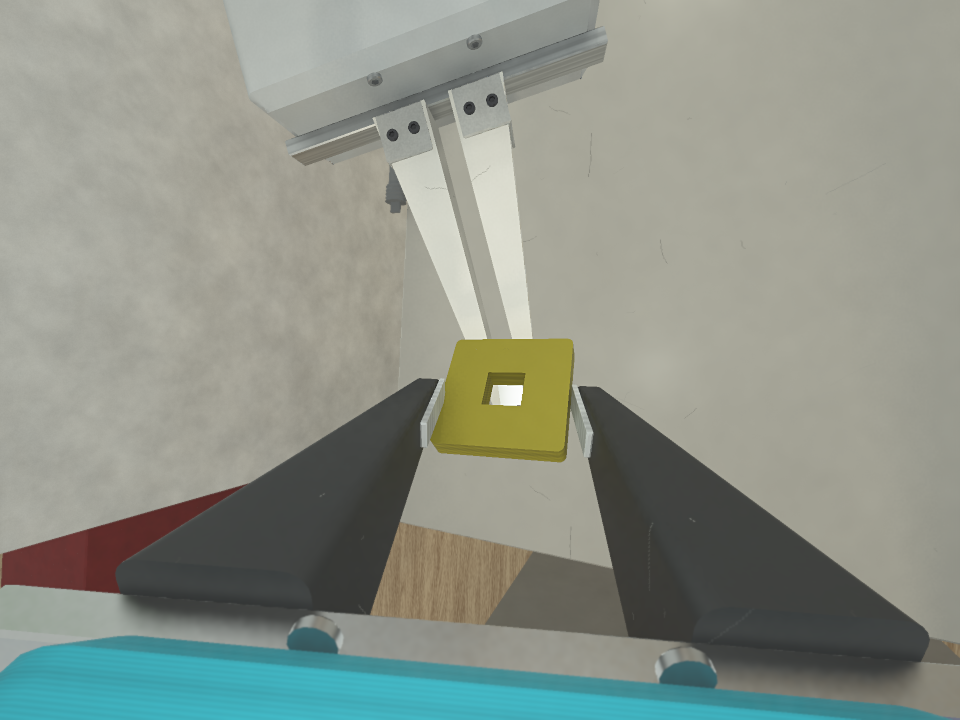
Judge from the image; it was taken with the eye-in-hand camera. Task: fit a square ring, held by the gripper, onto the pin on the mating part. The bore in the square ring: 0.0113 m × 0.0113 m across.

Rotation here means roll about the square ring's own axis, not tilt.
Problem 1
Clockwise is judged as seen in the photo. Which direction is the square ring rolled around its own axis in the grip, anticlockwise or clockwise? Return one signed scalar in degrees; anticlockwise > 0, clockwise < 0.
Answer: -7

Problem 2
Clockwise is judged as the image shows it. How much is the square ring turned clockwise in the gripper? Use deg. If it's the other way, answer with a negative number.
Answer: +7

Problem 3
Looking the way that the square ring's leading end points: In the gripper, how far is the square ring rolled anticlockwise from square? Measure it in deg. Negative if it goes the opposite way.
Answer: -7

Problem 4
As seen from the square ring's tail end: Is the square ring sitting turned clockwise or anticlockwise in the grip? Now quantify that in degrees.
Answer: clockwise, 7°
